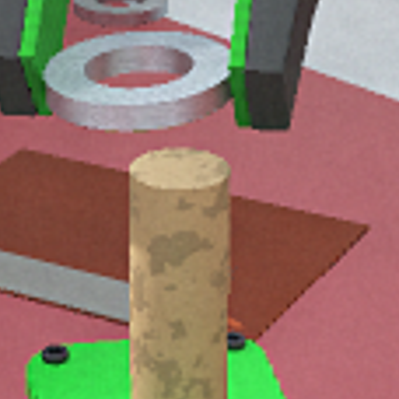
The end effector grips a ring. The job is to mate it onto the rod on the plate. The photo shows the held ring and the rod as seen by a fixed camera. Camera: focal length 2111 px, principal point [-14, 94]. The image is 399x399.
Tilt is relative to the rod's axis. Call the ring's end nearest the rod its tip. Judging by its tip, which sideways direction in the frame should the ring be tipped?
Left
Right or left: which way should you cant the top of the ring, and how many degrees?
Right, 3.7 degrees
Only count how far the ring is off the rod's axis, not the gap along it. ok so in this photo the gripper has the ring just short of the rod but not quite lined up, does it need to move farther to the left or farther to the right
farther to the right
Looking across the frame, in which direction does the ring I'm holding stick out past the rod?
To the left.
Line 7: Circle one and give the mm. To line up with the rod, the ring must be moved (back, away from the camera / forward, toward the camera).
Forward, toward the camera, 5.8 mm
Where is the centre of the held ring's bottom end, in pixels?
[140, 92]
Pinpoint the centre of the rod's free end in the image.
[179, 168]
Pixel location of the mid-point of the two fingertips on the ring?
[136, 94]
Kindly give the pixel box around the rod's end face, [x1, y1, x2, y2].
[129, 148, 229, 189]
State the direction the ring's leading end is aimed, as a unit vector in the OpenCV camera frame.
[0.10, 0.92, 0.39]
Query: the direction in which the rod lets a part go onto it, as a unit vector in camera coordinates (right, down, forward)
[0.03, 0.93, 0.38]
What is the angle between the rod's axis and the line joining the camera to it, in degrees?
65.7°
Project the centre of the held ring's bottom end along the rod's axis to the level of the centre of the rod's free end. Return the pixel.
[140, 153]
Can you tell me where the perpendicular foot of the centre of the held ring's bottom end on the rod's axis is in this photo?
[180, 107]
